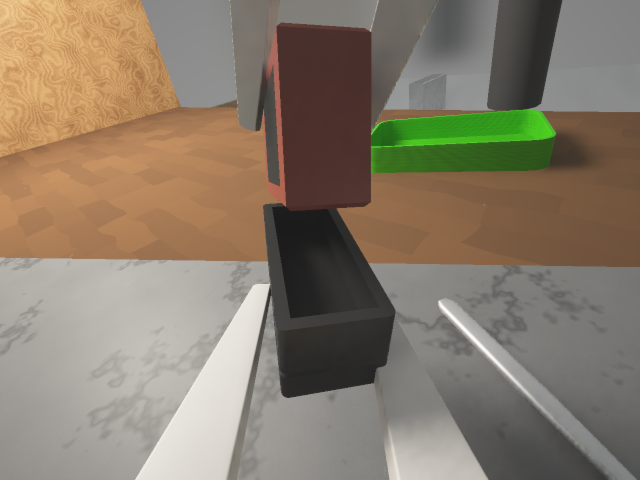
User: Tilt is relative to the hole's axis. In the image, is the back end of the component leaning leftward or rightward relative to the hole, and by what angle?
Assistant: Leftward, 2°

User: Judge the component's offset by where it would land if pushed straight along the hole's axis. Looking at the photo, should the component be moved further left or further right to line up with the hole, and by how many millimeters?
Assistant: Further right, 2.0 mm

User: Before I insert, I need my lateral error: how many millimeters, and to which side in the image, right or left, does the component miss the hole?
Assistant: 2.0 mm, left

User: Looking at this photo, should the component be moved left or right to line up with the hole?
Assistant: It should be moved right.

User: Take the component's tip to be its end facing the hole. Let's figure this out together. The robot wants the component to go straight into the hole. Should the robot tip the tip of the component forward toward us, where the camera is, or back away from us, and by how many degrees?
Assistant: Back away from us, 17 degrees.

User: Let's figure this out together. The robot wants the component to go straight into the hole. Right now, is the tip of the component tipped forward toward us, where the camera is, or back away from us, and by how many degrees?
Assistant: Forward toward us, 17 degrees.

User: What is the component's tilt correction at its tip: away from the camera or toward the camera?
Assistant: The tip needs 17° away from the camera.

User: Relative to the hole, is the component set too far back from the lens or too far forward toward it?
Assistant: Too far back from the lens, 10.3 mm.

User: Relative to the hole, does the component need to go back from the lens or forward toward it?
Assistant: Forward toward the lens, 10.3 mm.
